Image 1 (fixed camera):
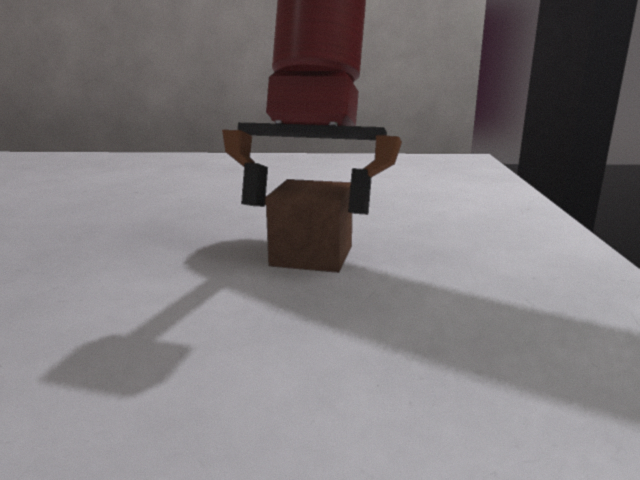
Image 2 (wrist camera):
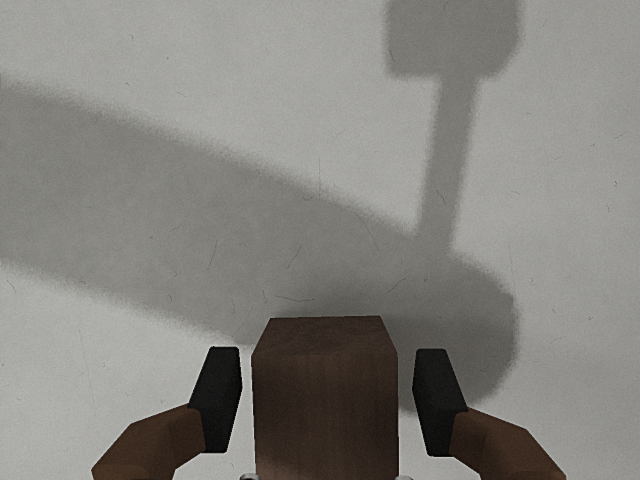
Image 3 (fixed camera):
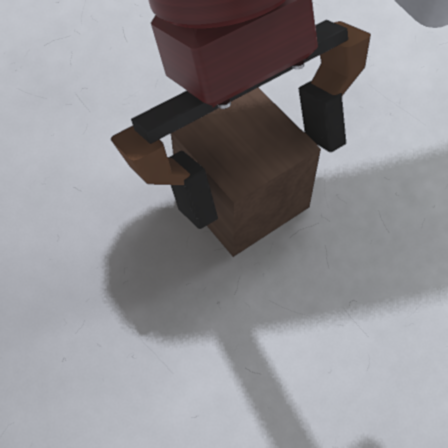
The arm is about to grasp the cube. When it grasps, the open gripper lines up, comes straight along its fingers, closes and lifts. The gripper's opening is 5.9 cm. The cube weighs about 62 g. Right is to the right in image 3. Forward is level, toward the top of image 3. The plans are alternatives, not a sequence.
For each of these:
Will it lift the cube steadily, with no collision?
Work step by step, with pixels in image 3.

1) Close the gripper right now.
Open fingertips: (207, 208) and (316, 145)
Their height above the table: 3.8 cm
Way in: clear.
The fingers overlap it by 1.3 cm from their tips.
Width at the pads: 4.6 cm
Once gripped, the pads press on it head-on.
Weight: about 62 g
Center of mass: (243, 171)
The pads can hold that.
Answer: Yes

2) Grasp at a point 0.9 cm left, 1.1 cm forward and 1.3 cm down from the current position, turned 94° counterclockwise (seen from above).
Open fingertips: (204, 133) and (284, 215)
Their height above the table: 2.4 cm
Way in: clear.
The fingers overlap it by 2.7 cm from their tips.
Width at the pads: 4.6 cm
Once gripped, the pads press on it head-on.
Weight: about 62 g
Center of mass: (243, 171)
The pads can hold that.
Answer: Yes

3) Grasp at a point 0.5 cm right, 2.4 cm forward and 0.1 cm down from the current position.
Open fingertips: (219, 164) and (323, 106)
Their height above the table: 3.7 cm
Way in: a finger hits the cube at (200, 132).
Answer: No
